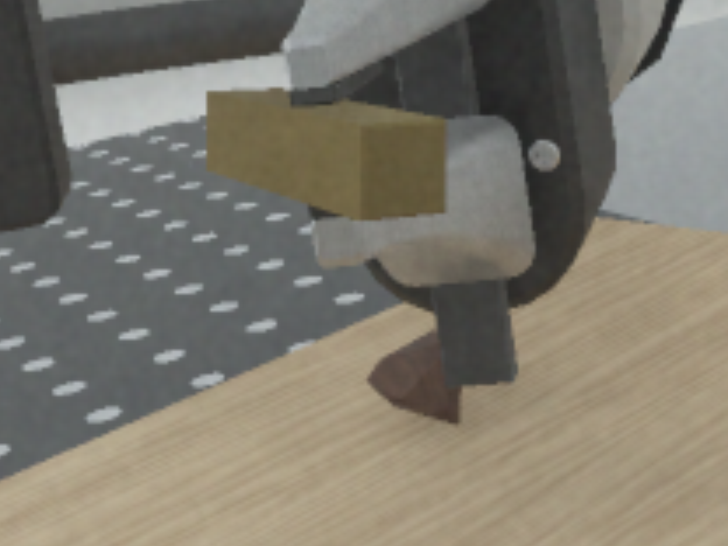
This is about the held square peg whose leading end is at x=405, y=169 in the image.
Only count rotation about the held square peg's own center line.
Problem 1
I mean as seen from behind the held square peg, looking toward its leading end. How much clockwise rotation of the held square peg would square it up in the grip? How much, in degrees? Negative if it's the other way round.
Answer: 10
